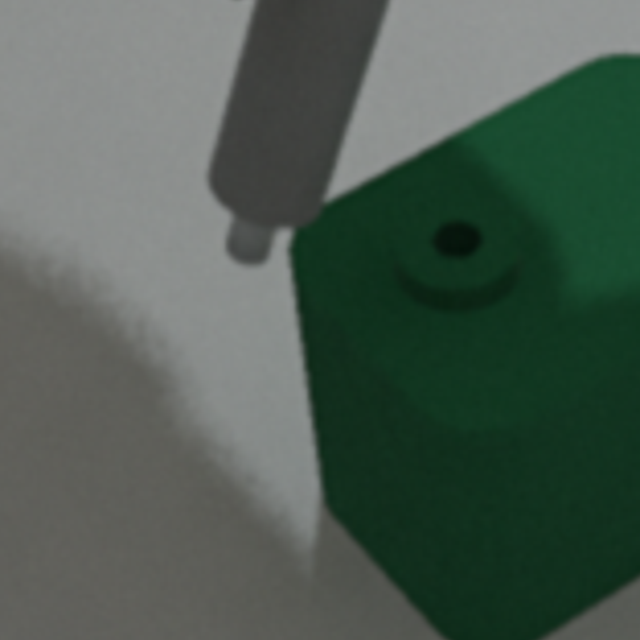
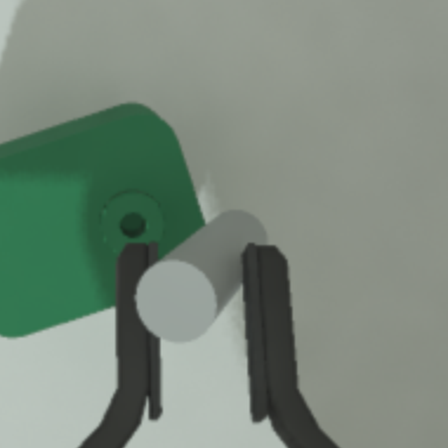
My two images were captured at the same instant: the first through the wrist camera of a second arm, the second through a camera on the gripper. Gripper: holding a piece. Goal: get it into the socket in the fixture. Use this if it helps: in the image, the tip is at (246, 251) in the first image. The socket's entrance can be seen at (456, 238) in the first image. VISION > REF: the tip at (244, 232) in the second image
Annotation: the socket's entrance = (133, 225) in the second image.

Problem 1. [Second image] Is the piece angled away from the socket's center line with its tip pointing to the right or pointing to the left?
Right
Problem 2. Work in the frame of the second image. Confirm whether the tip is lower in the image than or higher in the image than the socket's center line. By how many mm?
Lower, 0.3 mm
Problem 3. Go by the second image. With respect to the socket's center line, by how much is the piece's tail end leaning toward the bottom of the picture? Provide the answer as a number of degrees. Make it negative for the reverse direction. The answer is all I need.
-1.0
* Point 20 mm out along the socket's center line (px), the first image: (446, 57)
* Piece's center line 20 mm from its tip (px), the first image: (304, 59)
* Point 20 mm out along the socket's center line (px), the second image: (141, 251)
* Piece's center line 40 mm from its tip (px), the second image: (190, 287)
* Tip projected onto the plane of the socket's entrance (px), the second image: (239, 227)
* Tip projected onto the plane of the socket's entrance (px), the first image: (252, 288)
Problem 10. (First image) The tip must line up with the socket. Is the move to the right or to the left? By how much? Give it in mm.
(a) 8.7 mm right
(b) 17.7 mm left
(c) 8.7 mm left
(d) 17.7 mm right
d
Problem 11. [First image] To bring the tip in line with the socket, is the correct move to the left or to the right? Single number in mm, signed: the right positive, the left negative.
+17.7
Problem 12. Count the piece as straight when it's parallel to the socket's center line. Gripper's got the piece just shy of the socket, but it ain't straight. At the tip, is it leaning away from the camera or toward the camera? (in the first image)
Toward
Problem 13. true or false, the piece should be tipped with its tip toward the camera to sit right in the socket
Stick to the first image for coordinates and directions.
false
